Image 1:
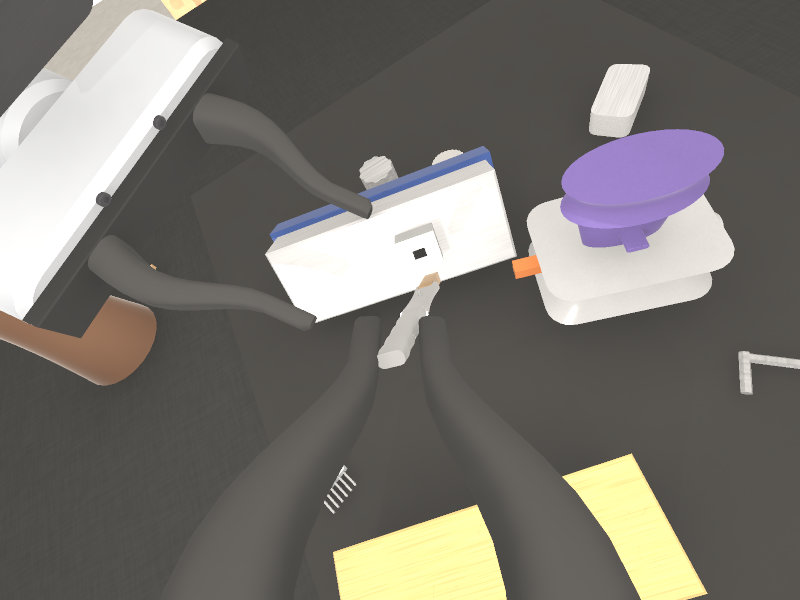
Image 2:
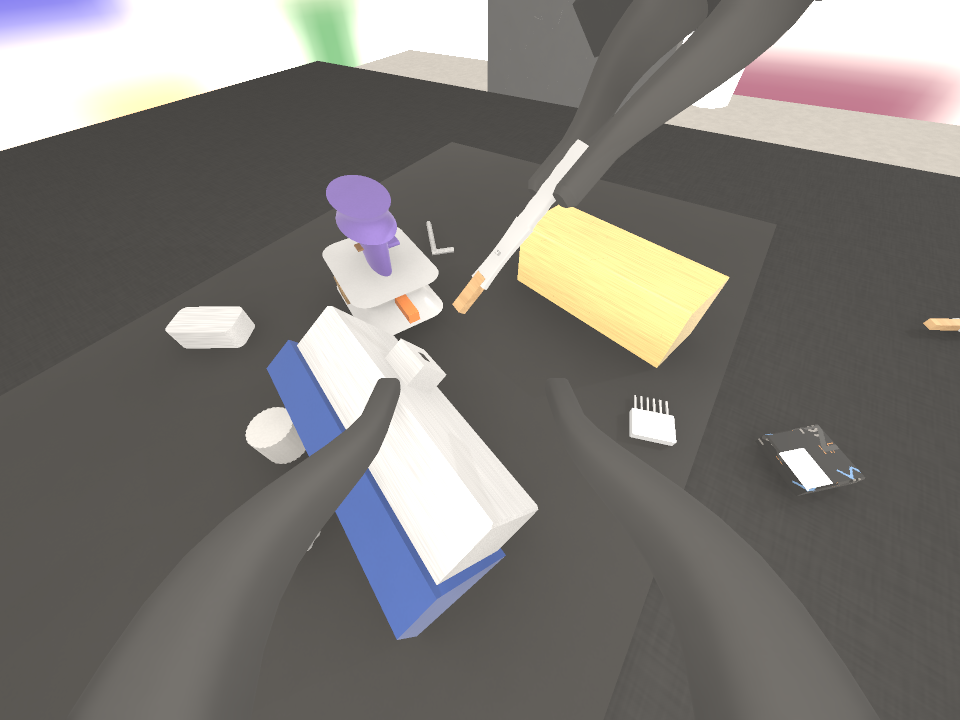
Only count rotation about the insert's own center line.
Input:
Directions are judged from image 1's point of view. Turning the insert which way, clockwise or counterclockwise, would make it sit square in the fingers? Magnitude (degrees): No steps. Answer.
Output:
Clockwise, 20.5°
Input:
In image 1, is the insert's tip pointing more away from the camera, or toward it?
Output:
Away
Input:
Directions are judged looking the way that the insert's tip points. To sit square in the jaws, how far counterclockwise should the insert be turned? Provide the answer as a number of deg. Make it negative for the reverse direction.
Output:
-20.5
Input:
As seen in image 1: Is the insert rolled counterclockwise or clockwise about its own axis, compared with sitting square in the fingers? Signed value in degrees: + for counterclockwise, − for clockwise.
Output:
20.5
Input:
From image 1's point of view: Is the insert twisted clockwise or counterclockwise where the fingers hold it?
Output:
Counterclockwise
